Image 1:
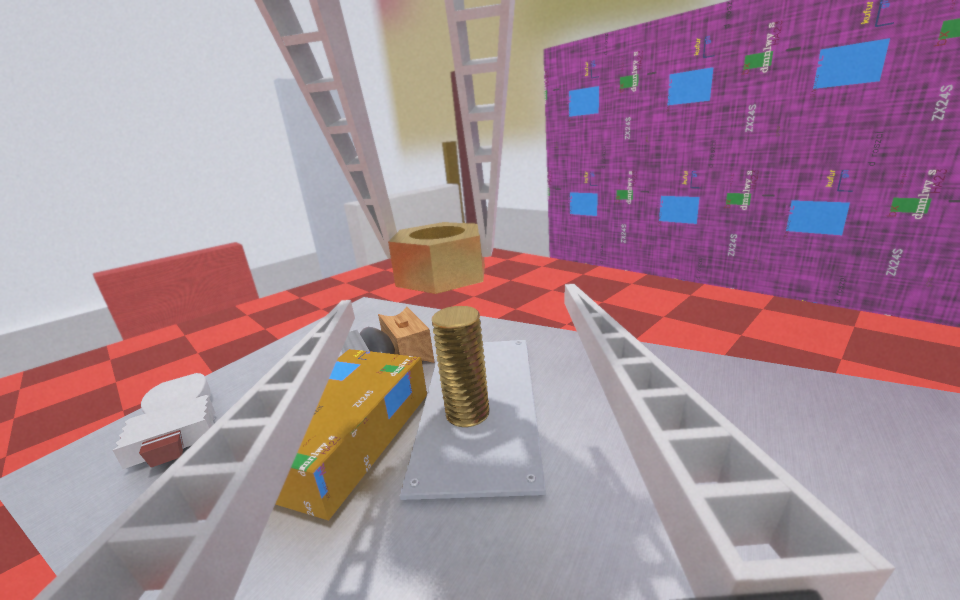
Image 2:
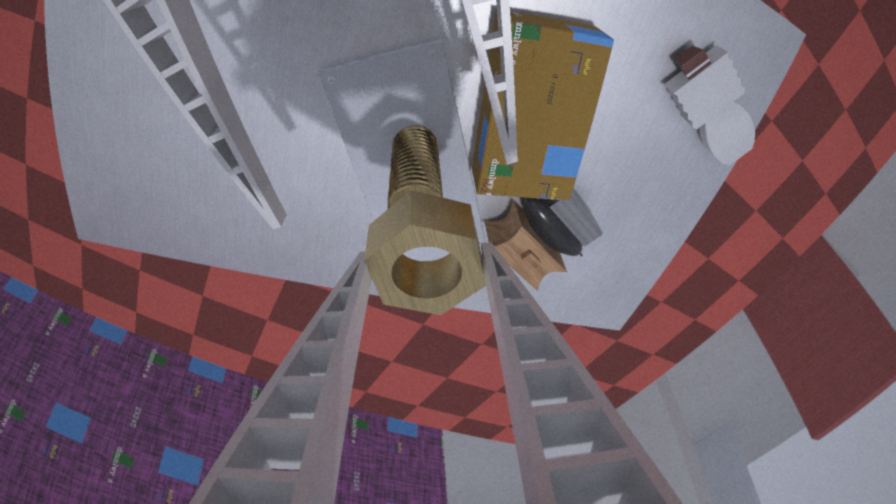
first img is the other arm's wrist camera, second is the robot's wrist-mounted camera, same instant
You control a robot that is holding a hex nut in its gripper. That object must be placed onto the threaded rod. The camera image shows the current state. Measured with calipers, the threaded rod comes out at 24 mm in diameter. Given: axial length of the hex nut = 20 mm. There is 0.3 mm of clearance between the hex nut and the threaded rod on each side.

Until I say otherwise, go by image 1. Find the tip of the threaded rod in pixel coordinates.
(455, 314)
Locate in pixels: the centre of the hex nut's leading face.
(442, 276)
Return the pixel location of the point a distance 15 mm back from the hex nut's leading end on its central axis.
(438, 244)
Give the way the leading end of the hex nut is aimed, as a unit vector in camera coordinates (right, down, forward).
[0.08, 0.92, 0.38]
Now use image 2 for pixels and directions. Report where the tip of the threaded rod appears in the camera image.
(415, 208)
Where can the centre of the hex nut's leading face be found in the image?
(426, 237)
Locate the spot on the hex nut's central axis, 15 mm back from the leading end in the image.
(426, 263)
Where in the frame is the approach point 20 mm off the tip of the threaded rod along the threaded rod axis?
(416, 239)
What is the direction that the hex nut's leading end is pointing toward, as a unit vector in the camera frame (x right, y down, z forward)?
[-0.05, -0.66, 0.75]
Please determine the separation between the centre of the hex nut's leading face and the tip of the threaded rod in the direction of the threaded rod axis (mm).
20
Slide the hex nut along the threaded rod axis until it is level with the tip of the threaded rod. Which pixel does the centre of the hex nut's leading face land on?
(424, 207)
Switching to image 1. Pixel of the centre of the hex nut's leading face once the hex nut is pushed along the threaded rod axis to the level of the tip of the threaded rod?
(447, 315)
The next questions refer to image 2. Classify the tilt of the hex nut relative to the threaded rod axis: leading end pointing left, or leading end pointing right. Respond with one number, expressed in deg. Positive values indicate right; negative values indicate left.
1
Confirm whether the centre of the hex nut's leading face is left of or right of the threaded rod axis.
right
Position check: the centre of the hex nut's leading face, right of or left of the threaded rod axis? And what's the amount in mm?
4 mm right
